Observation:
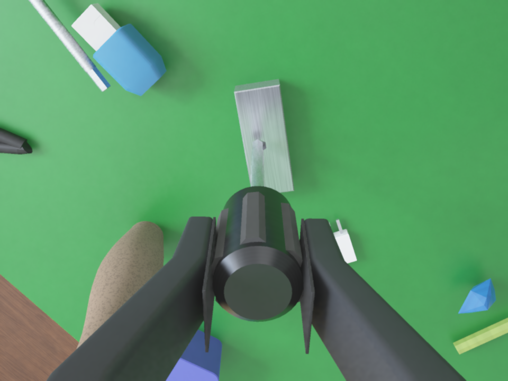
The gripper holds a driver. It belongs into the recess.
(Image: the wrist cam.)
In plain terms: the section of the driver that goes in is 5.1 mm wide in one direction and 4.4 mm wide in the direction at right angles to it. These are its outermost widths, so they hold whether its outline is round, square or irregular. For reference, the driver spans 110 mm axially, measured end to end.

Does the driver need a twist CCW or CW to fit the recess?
It needs a 10° twist CCW.
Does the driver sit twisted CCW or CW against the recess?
It sits twisted 10° CW.
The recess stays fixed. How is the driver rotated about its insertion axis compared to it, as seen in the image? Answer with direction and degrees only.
clockwise 10 degrees
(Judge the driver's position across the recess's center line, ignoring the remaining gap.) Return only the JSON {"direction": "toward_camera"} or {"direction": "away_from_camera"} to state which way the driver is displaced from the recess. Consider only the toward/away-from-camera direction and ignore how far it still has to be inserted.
{"direction": "toward_camera"}
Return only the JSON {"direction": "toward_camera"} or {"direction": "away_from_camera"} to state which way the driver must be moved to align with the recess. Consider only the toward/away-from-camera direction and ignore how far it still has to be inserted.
{"direction": "away_from_camera"}
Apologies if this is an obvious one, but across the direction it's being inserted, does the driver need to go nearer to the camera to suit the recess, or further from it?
further
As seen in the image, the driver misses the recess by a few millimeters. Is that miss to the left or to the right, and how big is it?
To the left, 1 mm
